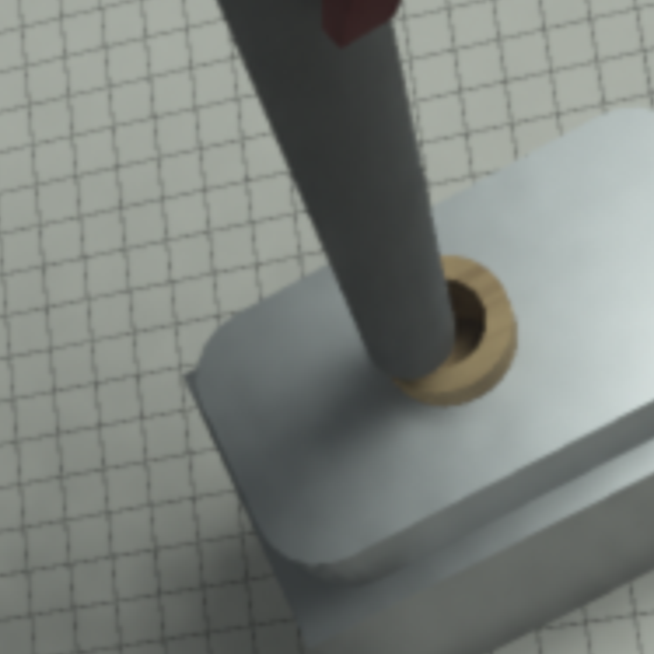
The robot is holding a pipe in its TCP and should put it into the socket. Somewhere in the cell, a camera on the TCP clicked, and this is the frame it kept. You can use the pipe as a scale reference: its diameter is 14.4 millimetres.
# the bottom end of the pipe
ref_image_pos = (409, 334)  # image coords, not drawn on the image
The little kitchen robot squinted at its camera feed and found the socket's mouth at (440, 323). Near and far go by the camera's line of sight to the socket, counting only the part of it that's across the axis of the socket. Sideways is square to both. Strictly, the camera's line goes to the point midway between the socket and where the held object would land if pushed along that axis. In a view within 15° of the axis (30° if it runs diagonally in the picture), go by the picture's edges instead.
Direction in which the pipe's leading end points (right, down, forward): [0.11, 0.11, 0.99]
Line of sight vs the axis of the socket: 21 degrees
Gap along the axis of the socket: 4 mm
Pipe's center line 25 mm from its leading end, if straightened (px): (376, 279)
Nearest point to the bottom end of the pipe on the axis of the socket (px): (436, 315)
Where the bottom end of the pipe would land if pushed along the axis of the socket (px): (413, 341)
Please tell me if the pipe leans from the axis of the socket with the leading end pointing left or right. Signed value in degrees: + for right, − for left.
-4
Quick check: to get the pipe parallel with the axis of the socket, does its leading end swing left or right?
Right
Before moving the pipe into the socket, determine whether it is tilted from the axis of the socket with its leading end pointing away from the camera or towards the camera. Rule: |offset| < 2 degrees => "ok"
Away
